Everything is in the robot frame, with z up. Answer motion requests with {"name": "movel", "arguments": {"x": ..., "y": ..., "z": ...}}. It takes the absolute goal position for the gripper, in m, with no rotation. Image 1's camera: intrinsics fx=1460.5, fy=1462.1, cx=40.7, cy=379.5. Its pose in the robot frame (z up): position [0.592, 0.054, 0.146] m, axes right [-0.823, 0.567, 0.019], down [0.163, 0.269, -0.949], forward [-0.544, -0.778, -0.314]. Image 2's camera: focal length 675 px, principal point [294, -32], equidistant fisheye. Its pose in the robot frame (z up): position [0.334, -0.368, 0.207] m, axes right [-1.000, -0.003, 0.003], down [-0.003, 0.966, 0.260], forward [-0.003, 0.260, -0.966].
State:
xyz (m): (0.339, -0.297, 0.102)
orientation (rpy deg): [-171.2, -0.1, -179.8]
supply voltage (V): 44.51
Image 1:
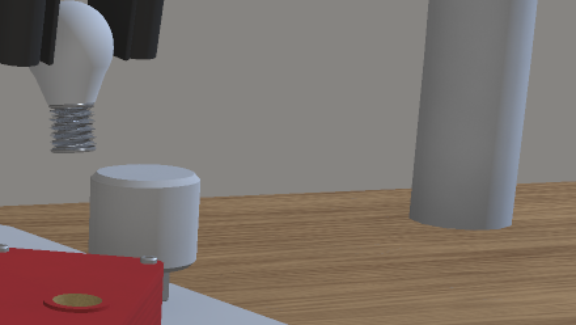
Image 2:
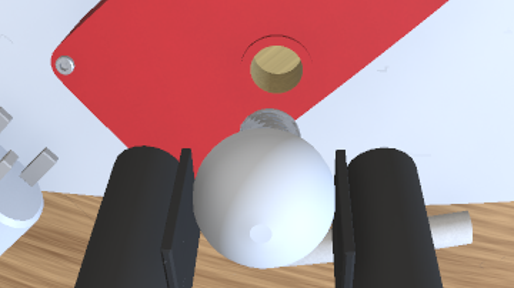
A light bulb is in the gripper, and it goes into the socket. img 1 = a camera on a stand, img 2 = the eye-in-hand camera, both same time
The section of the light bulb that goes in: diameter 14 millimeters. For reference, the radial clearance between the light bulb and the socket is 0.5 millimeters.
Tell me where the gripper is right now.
(0.339, -0.297, 0.102)
